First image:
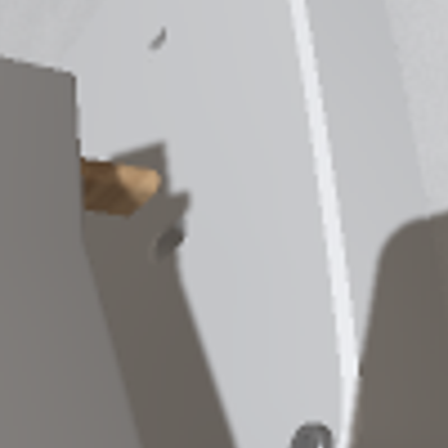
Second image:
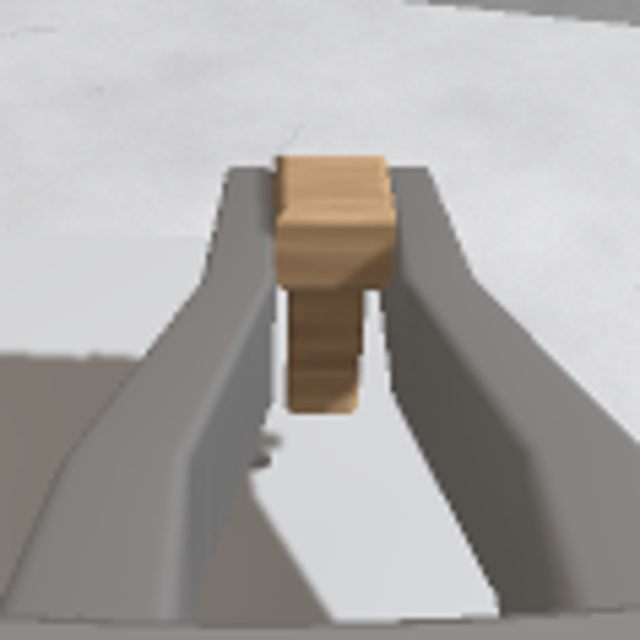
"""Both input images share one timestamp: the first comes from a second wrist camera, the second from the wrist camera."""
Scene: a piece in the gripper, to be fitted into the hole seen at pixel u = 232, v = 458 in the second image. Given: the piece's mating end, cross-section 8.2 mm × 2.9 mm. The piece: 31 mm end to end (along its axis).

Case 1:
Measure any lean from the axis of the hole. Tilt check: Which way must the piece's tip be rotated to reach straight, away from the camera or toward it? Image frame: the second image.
The tip must be rotated 2.1° toward the camera.

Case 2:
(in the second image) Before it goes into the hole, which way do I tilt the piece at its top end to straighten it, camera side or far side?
Far side

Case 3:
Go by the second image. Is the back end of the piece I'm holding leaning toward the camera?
Yes.

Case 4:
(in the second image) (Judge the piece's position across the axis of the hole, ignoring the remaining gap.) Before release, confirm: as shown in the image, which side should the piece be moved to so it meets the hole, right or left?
Left

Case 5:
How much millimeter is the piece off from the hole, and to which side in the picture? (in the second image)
10 mm to the right
